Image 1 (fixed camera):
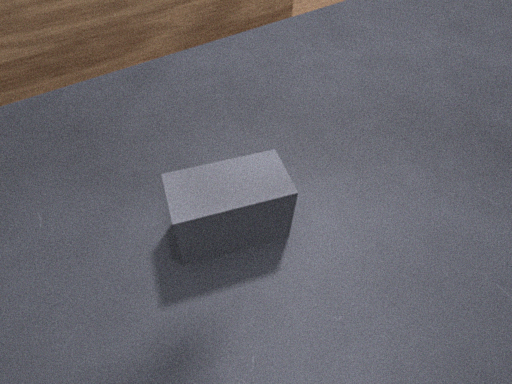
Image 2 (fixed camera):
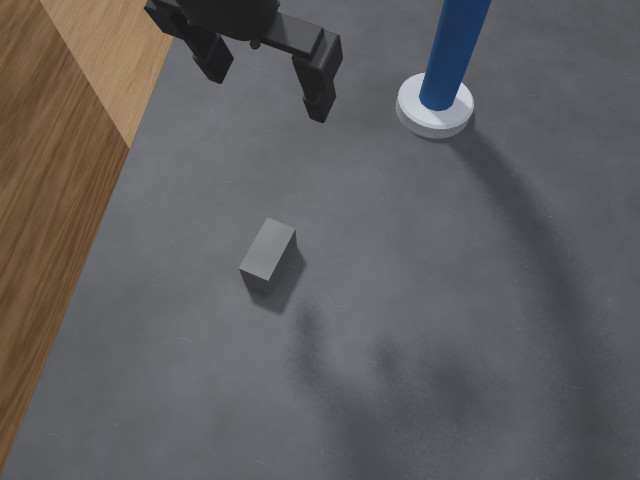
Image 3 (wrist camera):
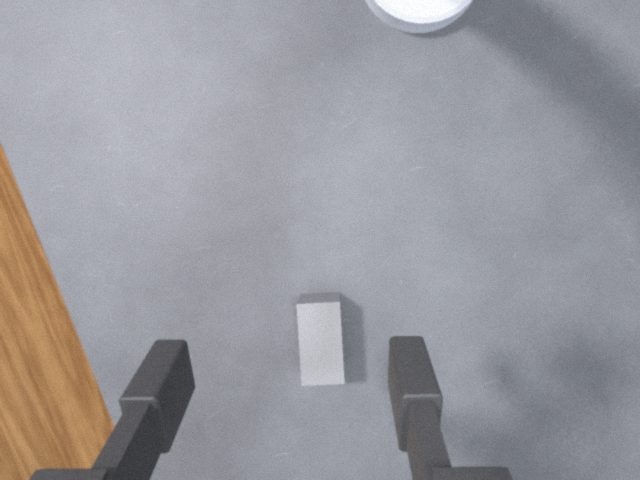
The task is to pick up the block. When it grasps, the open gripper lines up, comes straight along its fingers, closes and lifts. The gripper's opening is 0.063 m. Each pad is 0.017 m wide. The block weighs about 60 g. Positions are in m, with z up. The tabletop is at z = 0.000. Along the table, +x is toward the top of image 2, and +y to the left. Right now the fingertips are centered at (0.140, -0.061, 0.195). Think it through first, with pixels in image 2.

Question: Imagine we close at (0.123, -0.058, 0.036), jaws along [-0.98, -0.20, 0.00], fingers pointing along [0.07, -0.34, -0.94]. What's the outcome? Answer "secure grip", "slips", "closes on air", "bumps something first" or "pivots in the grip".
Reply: Open fingertips: (276, 200) and (287, 257)
Their height above the table: 0.036 m
Way in: a finger hits the block at (275, 260).
Answer: bumps something first
